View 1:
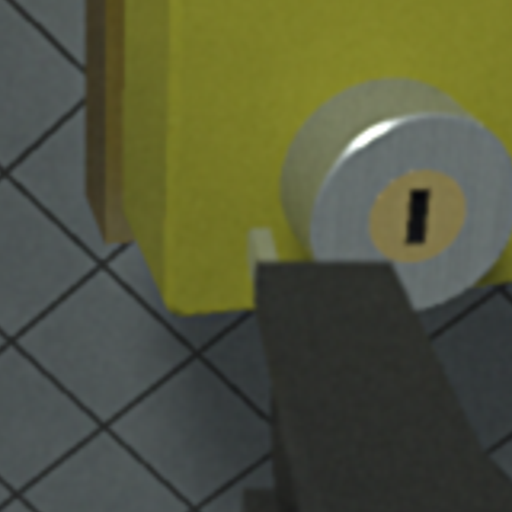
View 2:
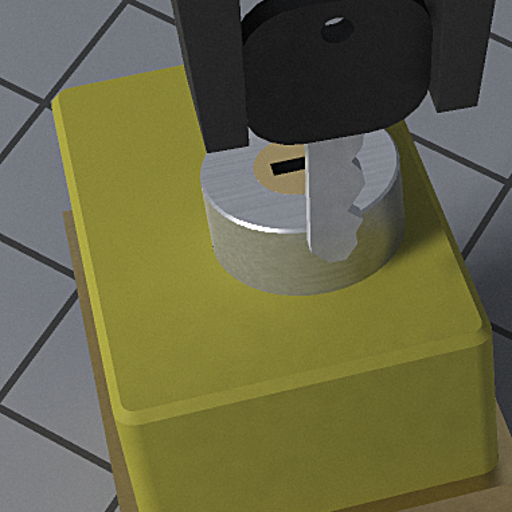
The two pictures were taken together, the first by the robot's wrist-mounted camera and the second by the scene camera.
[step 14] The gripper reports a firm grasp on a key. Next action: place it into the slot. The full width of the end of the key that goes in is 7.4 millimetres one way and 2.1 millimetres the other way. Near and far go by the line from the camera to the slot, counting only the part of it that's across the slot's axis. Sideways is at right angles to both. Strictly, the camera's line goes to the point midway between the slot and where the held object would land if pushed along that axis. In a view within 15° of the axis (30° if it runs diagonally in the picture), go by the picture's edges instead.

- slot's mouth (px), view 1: (417, 216)
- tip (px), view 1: (256, 241)
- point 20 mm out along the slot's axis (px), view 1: (491, 298)
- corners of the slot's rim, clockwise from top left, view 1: (409, 189), (430, 187), (425, 243), (404, 245)
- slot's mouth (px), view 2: (299, 164)
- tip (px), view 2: (336, 255)
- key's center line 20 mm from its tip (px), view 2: (335, 157)
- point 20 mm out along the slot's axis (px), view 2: (283, 51)
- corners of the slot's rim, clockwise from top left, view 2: (269, 164), (324, 152), (329, 164), (273, 176)
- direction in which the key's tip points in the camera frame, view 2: [-0.04, 0.59, 0.81]
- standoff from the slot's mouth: 2 mm
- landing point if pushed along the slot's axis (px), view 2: (337, 263)
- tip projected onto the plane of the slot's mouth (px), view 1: (252, 235)
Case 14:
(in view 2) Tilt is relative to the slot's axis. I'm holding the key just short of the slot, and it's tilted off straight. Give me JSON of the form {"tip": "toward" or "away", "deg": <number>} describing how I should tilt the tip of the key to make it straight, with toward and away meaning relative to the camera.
{"tip": "toward", "deg": 10}
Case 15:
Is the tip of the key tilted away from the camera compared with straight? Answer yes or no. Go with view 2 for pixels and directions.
yes
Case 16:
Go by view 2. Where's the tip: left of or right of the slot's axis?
right
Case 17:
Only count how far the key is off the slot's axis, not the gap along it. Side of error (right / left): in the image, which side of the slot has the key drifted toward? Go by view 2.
Right
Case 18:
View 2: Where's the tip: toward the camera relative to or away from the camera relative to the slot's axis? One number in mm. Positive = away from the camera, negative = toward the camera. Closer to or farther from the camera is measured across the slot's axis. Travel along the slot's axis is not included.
-22
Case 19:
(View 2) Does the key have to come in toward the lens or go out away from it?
out
